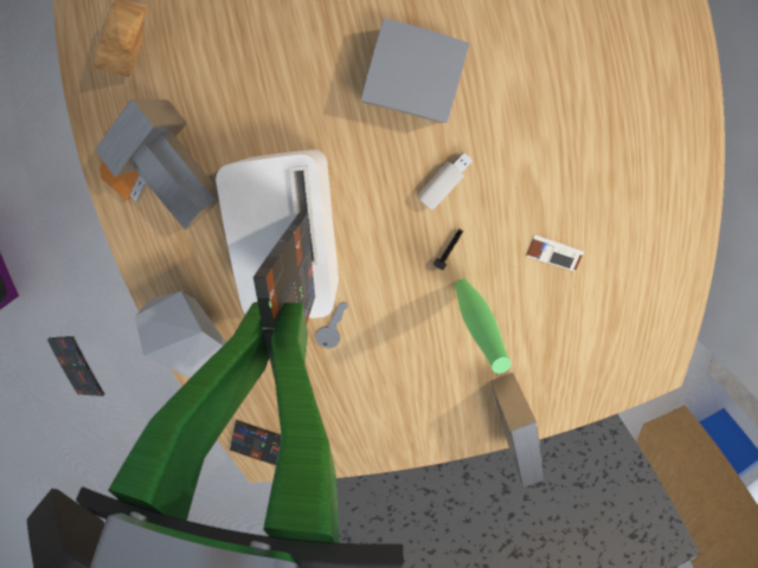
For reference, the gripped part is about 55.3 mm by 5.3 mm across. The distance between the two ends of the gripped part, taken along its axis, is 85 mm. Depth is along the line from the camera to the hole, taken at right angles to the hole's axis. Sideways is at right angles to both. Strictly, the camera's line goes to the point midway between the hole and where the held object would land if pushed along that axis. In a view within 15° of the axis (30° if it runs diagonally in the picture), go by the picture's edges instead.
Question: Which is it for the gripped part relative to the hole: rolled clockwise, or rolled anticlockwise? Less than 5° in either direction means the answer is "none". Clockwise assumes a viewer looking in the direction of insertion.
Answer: none
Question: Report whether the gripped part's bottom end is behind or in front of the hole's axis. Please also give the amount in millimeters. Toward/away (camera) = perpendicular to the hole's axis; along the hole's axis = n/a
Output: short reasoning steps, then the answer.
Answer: Leading end at (307, 256), hole at (303, 217)
Gap along the axis ≈ 2.0 mm
Pushed straight in, it lands at (307, 255)
Its miss has a component of 30.6 px away from the viewer
Scale that way ≈ 1.57 px/mm
Offset = 30.6 / 1.57 = 19.5 mm
So: behind, 19.5 mm
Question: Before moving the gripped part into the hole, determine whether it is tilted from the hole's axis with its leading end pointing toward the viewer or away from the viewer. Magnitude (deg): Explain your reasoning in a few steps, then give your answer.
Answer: If it were straight, the gripped part would be seen about 23° from end-on
It's seen about 25° from end-on
Its tail end leans 25 - 23 = 2° away from the viewer, so its leading end points toward the viewer
So: toward, 2°
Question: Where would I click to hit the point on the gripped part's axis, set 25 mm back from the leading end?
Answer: (299, 274)
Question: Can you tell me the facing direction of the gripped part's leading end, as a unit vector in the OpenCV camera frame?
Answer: [-0.01, -0.47, 0.88]
